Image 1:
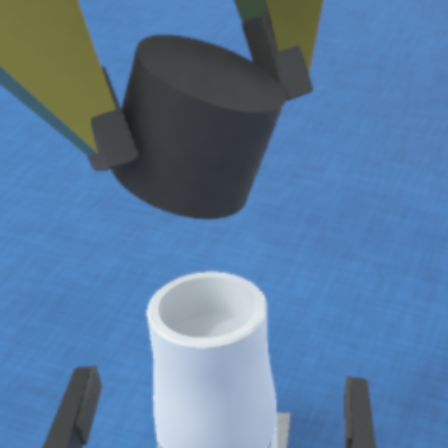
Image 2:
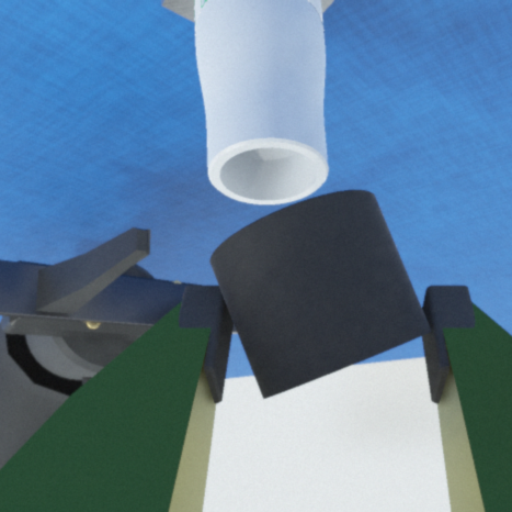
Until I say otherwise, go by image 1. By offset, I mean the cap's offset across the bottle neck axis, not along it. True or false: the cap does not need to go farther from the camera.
True
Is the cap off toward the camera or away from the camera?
away from the camera
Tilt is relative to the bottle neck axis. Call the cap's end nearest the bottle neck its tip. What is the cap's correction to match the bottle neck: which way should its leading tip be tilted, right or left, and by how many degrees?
Right, 20 degrees
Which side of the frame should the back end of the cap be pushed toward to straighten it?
Left
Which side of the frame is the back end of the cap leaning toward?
Right
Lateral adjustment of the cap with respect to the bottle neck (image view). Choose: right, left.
Right
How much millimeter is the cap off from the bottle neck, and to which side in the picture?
3.8 mm to the left
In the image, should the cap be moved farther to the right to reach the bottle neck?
Yes
